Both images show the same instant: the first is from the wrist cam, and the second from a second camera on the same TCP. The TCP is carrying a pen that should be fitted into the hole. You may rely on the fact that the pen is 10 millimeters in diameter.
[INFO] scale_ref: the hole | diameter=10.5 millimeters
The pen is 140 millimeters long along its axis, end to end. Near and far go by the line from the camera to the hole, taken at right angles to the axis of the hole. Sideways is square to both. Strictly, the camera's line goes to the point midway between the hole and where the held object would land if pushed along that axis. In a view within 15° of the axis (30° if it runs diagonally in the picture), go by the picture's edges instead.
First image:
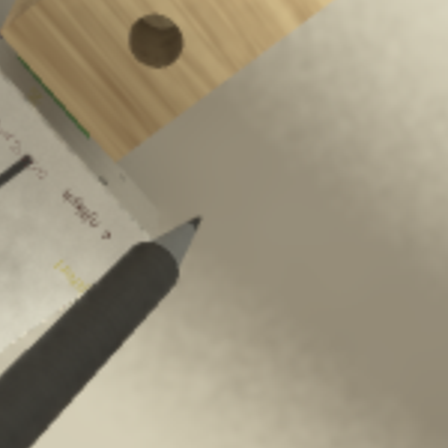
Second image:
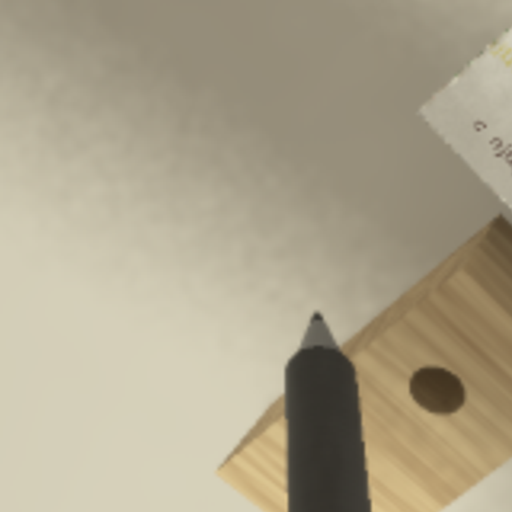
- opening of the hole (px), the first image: (155, 41)
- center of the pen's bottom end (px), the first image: (199, 218)
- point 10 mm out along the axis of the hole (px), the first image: (153, 58)
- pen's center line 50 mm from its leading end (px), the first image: (83, 339)
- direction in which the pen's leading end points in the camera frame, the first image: [0.27, -0.51, 0.82]
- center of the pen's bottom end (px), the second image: (317, 313)
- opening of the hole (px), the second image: (437, 390)
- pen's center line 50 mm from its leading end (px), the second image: (327, 464)
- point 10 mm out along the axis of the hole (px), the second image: (422, 415)
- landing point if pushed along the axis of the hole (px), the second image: (362, 261)
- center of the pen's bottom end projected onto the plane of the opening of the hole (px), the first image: (201, 168)
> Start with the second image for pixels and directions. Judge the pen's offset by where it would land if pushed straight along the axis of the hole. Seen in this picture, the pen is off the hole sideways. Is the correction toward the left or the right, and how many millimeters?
Toward the right, 23.1 mm
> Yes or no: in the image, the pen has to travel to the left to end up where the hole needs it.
No
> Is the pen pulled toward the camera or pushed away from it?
pulled
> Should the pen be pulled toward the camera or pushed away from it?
pushed
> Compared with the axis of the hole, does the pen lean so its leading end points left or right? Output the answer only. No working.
left
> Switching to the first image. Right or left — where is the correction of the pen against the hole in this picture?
Left
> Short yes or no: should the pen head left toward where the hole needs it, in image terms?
Yes
